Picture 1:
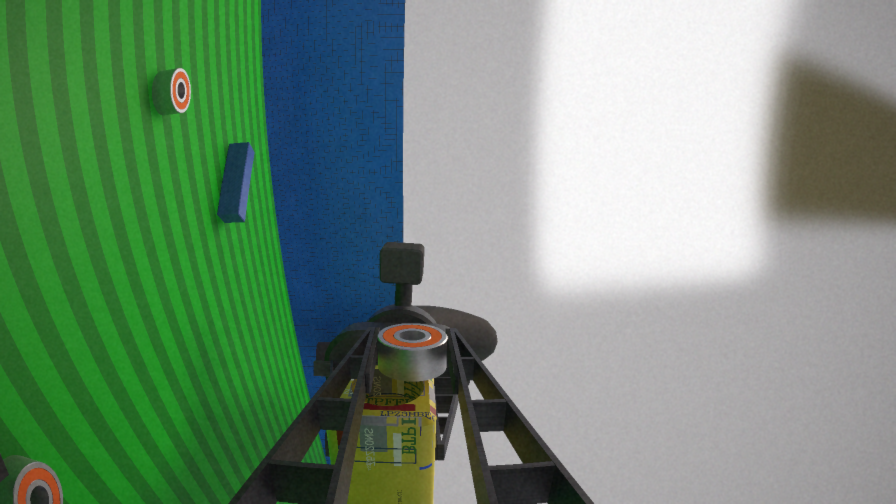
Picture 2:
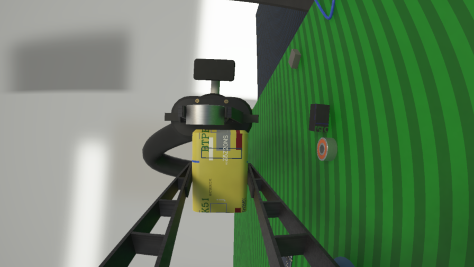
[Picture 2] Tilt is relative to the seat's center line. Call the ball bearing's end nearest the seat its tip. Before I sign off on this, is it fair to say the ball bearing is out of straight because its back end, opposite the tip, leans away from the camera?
No
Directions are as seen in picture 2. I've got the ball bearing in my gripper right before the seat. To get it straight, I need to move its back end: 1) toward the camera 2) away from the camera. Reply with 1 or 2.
2
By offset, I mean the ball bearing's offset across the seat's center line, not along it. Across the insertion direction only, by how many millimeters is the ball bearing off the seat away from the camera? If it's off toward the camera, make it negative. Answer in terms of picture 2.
-9.1 mm
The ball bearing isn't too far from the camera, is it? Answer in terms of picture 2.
No, it isn't.
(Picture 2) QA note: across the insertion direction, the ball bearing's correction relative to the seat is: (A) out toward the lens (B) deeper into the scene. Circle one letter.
B
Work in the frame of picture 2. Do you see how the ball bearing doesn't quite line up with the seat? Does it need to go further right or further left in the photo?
It needs to go further right.
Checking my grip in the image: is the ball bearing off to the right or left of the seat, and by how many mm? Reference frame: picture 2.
Left, 9.2 mm
